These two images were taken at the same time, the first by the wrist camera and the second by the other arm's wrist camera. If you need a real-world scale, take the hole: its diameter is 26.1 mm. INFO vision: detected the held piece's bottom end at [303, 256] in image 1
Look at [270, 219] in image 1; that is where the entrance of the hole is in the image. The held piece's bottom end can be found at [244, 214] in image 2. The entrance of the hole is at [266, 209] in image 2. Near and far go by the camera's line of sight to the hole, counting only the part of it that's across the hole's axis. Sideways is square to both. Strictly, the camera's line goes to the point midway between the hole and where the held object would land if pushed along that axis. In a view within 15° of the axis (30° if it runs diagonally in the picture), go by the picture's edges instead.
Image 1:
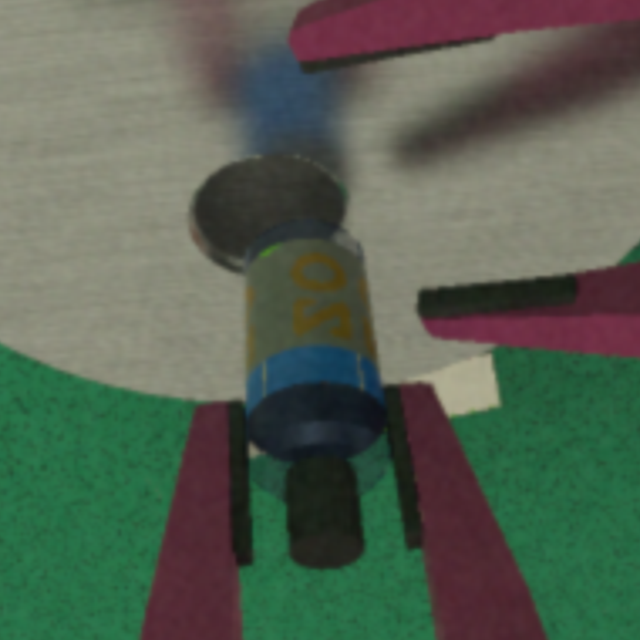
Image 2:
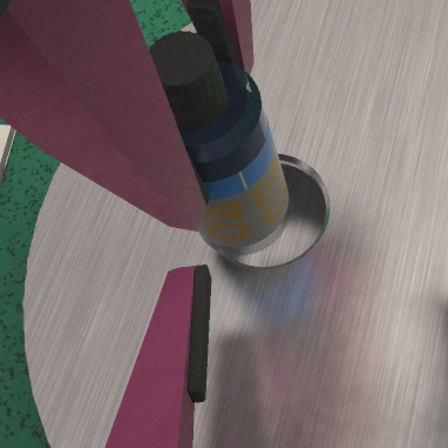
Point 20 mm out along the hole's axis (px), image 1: [275, 305]

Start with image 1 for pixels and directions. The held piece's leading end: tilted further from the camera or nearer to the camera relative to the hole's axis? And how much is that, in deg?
0 degrees

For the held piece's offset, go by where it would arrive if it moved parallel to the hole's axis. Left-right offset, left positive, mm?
-5 mm
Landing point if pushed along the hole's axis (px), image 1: [301, 226]
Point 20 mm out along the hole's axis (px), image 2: [251, 167]

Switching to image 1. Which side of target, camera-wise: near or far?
Far.

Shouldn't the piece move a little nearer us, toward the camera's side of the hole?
Yes
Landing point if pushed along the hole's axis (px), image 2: [250, 228]
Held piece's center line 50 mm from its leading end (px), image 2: [187, 78]
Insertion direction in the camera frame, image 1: [-0.11, -0.70, 0.70]
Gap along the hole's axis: 7 mm
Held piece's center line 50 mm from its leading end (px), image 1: [324, 518]

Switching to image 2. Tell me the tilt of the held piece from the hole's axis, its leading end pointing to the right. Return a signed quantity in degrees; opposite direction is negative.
0

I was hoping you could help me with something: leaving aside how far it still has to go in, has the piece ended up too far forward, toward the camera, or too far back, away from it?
forward
